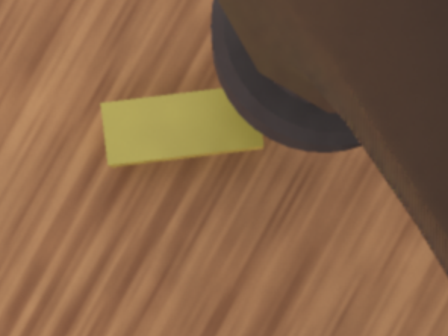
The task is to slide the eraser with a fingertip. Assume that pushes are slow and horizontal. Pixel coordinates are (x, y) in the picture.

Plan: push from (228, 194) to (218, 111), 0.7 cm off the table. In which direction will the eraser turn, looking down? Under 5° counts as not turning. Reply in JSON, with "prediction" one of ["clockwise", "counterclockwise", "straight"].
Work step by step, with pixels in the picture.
In the picture, it goes mostly up.
The center of mass is at (182, 126).
The push's line passes right of the center of mass.
Pushing up, right of the center of mass, turns it counterclockwise.
Answer: {"prediction": "counterclockwise"}
